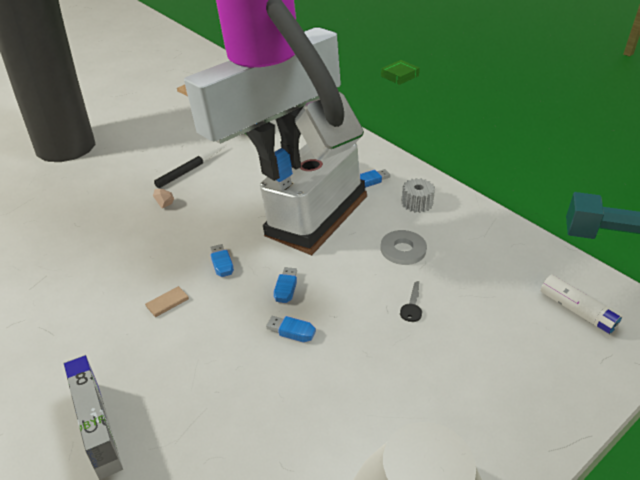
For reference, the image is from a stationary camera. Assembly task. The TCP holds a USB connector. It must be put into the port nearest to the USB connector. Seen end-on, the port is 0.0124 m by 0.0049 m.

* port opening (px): (287, 185)
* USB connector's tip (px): (285, 186)
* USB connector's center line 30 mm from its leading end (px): (280, 160)
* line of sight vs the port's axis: 59 deg
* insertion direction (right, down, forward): [0.11, 0.79, 0.60]
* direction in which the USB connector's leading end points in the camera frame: [0.12, 0.71, 0.69]
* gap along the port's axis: 0.8 mm
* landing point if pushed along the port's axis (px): (285, 187)
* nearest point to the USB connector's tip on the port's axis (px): (287, 185)

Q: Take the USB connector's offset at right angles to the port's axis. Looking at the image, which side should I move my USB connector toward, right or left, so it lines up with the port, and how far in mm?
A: Right, 2.0 mm

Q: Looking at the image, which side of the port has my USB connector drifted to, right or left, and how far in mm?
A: Left, 2.0 mm

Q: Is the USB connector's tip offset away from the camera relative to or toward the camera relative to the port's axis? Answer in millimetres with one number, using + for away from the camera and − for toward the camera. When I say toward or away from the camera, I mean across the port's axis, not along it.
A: -2.3

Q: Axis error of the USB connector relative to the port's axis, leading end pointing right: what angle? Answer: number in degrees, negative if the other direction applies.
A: 1

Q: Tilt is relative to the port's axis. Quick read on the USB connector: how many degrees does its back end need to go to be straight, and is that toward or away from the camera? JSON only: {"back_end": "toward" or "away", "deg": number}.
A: {"back_end": "away", "deg": 7}

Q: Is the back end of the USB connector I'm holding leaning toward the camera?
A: Yes.

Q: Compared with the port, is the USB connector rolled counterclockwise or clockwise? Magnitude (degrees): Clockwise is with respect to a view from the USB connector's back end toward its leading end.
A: Can't tell exactly from this view: probably between 34 deg clockwise and 0 deg. A closer look or another angle would help.
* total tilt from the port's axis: 7 deg
